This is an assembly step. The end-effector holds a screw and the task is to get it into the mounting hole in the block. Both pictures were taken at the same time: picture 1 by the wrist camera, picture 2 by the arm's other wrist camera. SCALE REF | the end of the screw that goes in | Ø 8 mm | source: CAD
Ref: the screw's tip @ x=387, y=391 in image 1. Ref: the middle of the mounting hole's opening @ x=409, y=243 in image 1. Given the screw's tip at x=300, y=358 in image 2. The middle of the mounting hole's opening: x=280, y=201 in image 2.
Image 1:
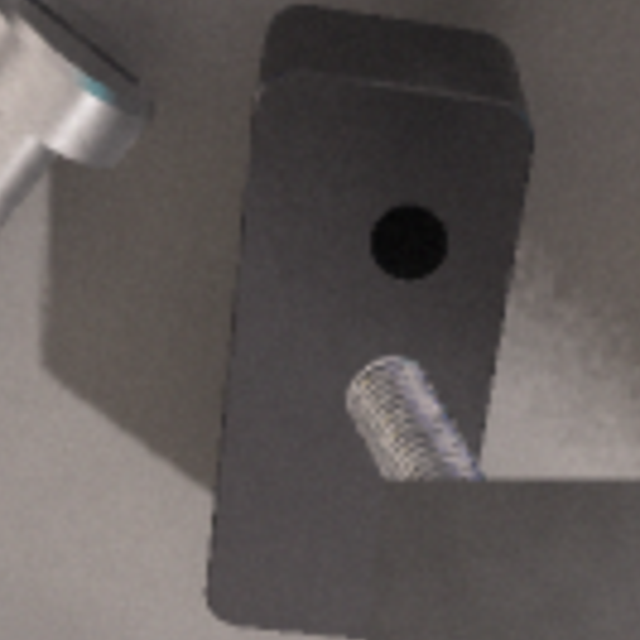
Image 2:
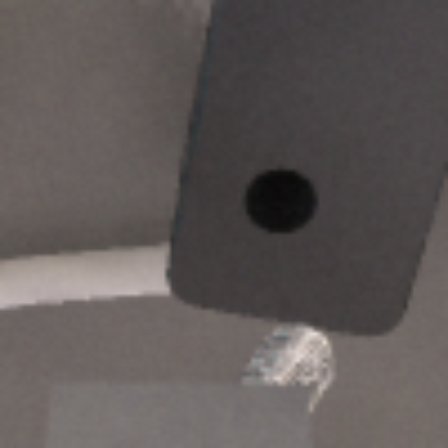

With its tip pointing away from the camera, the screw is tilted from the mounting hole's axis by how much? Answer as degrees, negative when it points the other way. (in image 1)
-9

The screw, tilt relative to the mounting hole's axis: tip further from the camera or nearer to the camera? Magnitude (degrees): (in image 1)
9° nearer

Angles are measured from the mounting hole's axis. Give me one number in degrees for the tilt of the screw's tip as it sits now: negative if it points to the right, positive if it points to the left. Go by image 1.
+16°

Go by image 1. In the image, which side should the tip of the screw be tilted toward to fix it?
Right

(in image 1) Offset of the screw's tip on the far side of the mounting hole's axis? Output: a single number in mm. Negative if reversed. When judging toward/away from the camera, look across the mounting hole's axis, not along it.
1.7

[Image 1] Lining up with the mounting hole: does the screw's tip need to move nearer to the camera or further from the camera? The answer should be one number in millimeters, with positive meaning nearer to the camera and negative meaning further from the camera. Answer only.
1.7
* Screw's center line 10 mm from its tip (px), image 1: x=419, y=449
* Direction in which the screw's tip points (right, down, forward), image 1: [-0.34, -0.62, 0.71]
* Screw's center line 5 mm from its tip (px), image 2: x=285, y=378
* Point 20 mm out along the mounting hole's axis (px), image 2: x=276, y=291
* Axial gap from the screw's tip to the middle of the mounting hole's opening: 35.6 mm
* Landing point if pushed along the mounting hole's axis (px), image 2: x=305, y=189
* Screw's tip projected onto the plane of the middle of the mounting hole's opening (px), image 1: x=383, y=258
